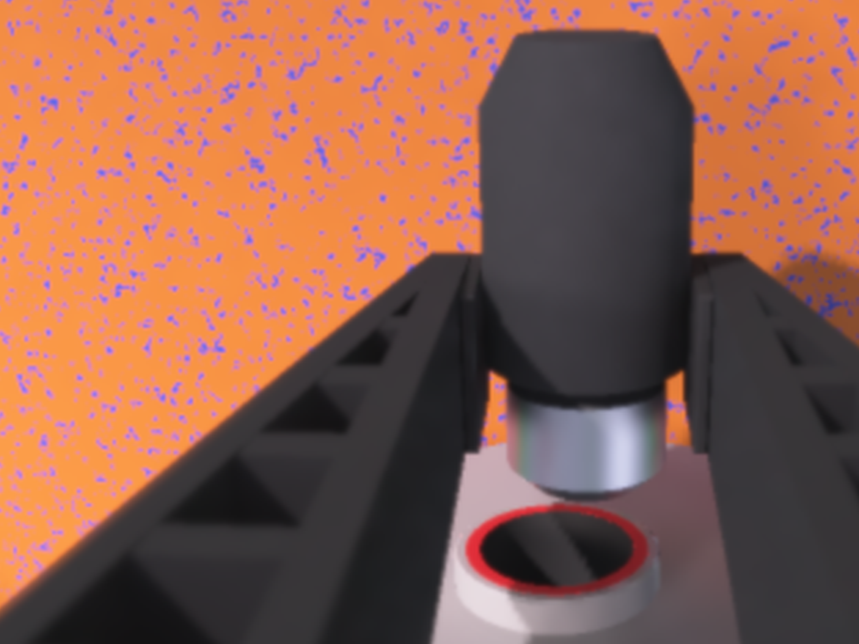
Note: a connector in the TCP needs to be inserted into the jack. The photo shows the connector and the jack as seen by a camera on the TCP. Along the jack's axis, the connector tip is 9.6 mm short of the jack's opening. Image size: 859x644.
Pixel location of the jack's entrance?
(556, 547)

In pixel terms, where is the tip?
(586, 476)

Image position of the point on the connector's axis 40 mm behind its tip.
(586, 106)

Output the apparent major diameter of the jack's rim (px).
154 px

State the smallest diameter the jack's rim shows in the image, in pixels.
76 px

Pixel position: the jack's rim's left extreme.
(479, 547)

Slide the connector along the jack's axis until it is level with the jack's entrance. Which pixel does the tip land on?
(586, 553)

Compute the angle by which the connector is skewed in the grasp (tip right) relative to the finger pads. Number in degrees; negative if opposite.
0.0

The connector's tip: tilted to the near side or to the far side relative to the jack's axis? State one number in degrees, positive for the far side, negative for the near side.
0.0

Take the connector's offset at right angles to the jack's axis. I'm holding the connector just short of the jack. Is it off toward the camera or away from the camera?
It's off toward the camera.

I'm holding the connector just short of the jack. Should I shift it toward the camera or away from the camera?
I should shift it away from the camera.

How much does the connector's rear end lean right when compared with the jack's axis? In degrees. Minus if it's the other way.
0.0
